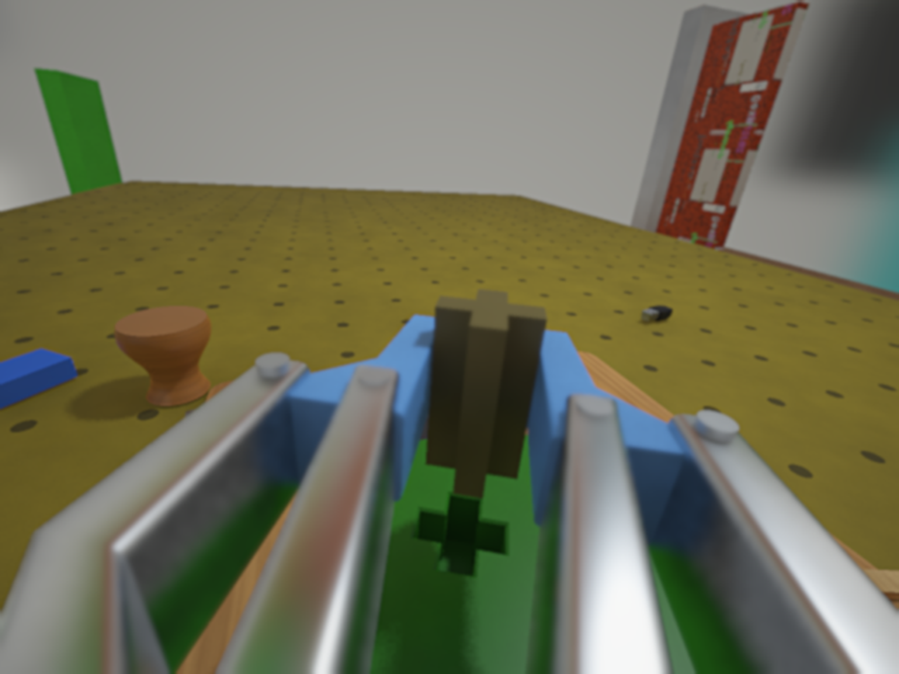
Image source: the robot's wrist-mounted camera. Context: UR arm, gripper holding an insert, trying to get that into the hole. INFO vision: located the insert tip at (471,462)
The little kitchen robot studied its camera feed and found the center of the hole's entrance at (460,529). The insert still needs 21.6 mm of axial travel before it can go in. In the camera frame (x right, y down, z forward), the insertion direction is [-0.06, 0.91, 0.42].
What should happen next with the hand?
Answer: It's lined up and straight, so slide it straight in.

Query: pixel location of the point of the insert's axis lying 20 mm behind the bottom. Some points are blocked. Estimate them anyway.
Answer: (481,383)

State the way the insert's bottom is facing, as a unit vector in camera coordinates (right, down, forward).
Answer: [-0.06, 0.91, 0.42]

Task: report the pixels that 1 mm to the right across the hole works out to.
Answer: 4.2

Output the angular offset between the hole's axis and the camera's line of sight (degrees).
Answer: 40.6

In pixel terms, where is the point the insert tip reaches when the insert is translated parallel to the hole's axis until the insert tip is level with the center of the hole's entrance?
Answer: (463,532)

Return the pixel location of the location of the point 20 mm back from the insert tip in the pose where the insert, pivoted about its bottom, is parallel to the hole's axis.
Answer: (481,383)
